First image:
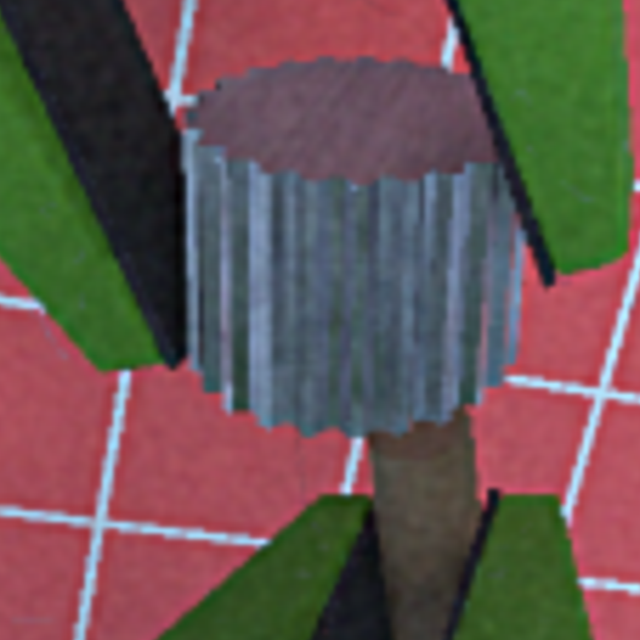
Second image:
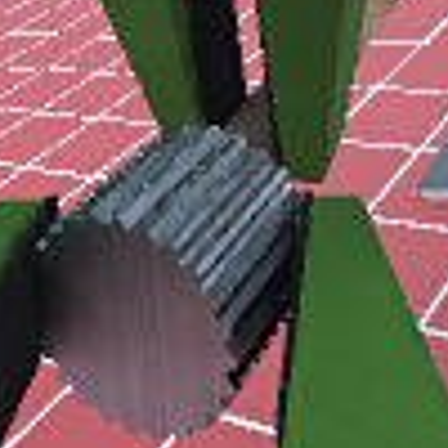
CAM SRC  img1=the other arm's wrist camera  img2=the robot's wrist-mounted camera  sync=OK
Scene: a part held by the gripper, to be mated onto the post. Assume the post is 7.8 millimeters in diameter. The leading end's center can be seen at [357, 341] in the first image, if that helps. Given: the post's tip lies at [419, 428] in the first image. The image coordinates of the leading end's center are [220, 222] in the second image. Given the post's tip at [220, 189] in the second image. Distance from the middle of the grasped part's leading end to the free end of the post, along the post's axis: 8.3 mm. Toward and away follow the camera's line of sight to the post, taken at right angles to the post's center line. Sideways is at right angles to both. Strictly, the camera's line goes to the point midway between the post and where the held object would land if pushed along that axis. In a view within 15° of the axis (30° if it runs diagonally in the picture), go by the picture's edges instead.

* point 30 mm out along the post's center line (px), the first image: [377, 44]
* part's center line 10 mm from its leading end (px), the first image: [361, 214]
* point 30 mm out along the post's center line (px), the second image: [92, 373]
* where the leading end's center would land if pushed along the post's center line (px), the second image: [247, 181]
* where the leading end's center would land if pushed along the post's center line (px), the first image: [370, 439]
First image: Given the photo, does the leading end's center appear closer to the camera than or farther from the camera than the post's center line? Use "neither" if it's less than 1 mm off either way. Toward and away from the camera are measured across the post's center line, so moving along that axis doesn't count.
neither
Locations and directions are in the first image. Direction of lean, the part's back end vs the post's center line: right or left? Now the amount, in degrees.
7.4 deg right
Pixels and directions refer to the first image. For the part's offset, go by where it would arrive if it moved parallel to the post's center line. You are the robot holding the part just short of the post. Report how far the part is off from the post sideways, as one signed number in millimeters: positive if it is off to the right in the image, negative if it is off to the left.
-3.6 mm
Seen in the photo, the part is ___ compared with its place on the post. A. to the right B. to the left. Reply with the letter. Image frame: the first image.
B
